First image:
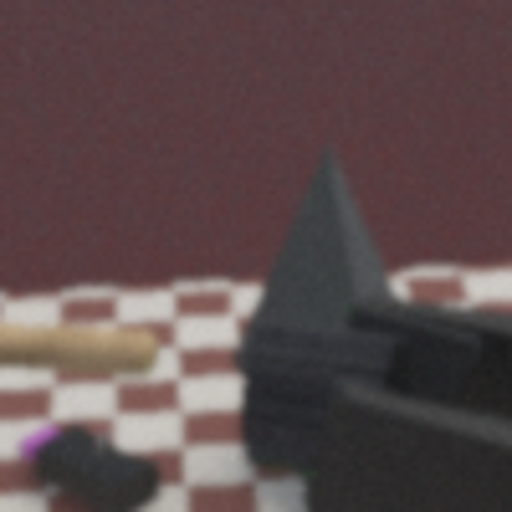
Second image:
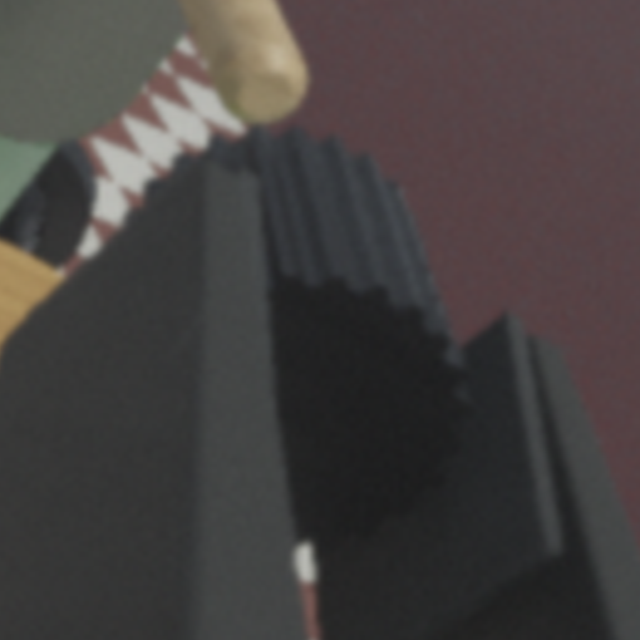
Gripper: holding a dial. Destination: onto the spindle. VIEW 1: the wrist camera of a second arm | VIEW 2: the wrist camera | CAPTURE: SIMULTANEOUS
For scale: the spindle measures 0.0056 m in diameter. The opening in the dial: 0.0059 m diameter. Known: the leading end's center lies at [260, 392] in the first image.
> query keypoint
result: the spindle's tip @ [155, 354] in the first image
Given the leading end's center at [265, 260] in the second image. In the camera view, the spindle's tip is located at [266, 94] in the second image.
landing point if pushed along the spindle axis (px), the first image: [157, 385]
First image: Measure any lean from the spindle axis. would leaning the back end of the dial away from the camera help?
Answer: yes
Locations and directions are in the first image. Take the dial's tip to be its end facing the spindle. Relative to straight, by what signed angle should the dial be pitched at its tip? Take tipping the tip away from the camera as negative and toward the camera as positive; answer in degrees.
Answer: +7°
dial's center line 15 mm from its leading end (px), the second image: [297, 407]
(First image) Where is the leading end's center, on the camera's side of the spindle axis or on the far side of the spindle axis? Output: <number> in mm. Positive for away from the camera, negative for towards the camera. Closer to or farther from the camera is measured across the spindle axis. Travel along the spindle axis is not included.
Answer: 1.9
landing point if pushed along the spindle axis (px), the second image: [220, 142]
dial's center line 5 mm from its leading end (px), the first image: [300, 397]
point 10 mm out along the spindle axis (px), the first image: [237, 358]
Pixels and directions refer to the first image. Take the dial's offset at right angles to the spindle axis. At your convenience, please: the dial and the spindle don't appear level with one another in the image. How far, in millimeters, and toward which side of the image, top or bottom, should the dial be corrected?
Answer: Toward the top, 3.8 mm
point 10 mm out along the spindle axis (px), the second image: [304, 182]
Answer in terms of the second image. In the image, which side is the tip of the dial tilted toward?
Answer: Right
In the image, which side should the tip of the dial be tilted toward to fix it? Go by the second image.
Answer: Left
